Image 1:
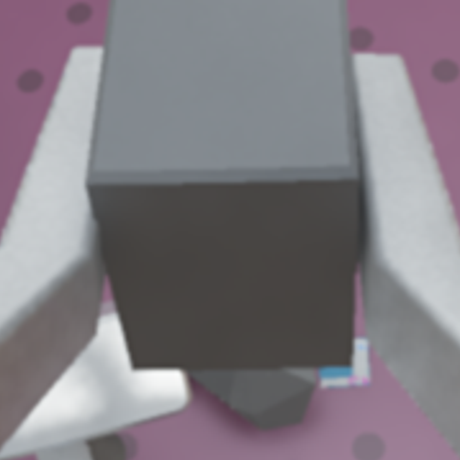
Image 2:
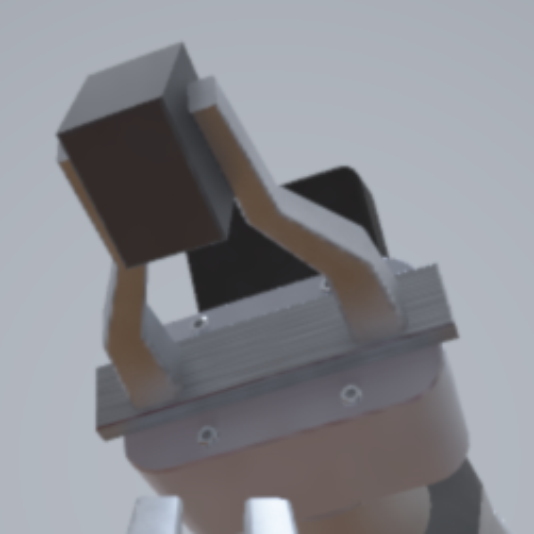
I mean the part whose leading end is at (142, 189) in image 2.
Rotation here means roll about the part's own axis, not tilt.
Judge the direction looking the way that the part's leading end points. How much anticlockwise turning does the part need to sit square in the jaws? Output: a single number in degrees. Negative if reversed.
0
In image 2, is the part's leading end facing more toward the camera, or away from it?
Toward
